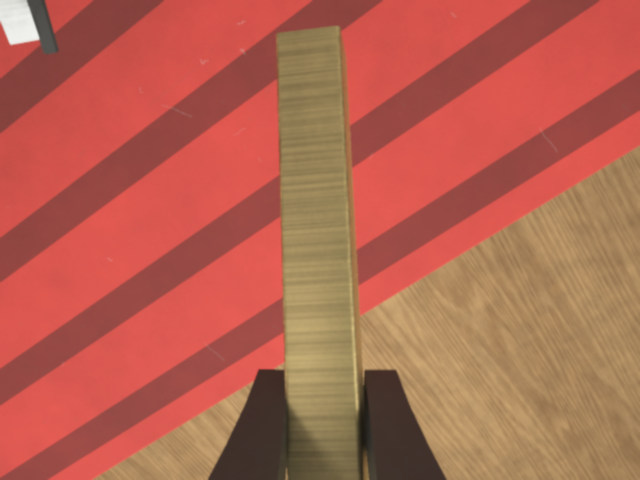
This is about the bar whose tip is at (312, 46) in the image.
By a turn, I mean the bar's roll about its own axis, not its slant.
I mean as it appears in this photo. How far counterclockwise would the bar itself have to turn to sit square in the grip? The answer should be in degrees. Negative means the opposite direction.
-8

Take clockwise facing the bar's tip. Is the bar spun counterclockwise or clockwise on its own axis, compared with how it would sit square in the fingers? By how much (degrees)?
8° clockwise

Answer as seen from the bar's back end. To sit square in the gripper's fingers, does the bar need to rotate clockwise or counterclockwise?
clockwise
